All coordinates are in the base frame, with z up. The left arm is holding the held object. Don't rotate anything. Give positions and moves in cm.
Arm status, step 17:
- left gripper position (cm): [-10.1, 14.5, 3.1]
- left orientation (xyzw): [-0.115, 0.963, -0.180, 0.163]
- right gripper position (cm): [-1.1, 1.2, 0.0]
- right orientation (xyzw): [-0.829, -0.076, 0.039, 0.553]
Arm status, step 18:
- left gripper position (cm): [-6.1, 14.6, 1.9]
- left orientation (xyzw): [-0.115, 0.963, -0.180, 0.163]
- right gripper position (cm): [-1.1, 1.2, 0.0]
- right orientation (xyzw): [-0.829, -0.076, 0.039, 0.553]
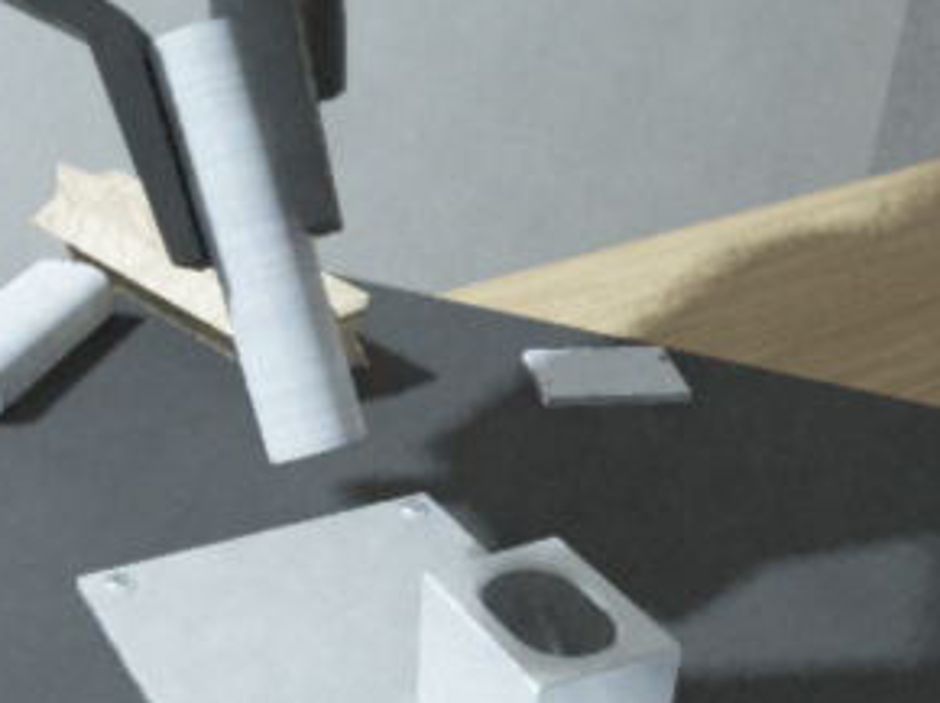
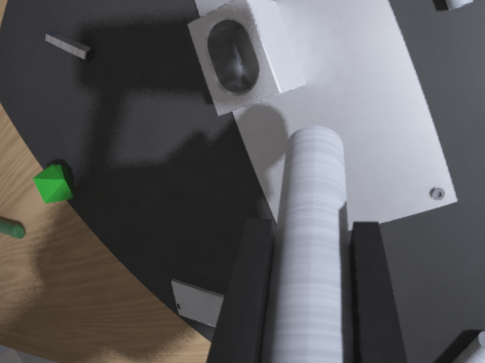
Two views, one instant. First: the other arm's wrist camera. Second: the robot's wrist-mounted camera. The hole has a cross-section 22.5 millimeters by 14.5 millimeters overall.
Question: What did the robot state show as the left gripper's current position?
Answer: [-6.1, 14.6, 1.9]
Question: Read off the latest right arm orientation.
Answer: [-0.829, -0.076, 0.039, 0.553]
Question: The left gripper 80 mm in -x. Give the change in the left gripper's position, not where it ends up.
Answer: [-8.0, 0.0, 0.0]
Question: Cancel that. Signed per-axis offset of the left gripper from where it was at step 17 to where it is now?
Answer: [4.0, 0.1, -1.2]
